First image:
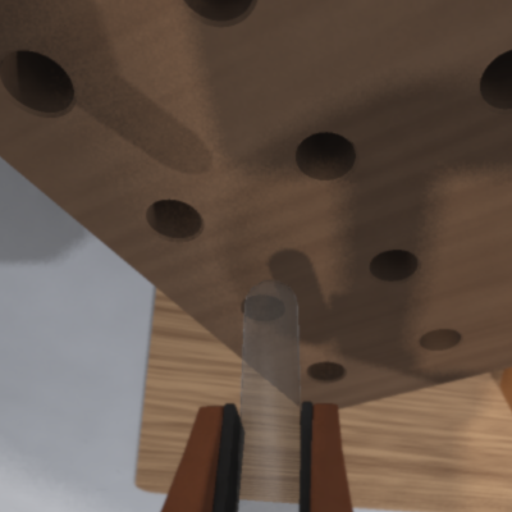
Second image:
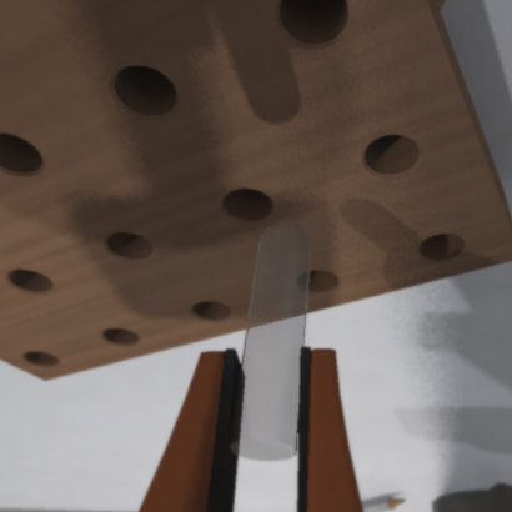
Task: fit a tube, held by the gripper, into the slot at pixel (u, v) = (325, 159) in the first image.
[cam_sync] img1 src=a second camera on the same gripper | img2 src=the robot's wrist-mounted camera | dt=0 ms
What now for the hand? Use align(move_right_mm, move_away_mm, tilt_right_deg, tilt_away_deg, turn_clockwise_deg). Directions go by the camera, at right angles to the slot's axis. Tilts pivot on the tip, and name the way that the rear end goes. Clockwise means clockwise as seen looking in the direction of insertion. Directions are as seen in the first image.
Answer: align(8.8, -13.8, -2, 0, 0)

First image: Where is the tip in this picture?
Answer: [271, 285]

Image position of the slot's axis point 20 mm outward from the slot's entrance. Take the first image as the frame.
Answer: [328, 246]

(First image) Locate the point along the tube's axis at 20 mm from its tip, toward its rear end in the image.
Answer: [270, 391]

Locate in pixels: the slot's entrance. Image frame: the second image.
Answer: [248, 206]

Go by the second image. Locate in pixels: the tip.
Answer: [287, 227]

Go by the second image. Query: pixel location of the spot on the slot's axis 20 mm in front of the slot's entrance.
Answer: [238, 287]

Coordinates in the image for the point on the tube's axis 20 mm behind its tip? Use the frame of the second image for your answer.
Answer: [275, 331]

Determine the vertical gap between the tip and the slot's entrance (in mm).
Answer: 16.5

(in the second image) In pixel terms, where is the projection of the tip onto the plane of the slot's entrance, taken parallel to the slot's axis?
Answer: [291, 160]

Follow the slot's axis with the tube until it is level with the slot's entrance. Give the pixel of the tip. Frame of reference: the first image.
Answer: [275, 216]

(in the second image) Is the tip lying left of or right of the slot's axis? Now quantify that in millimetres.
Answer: 7.5 mm right
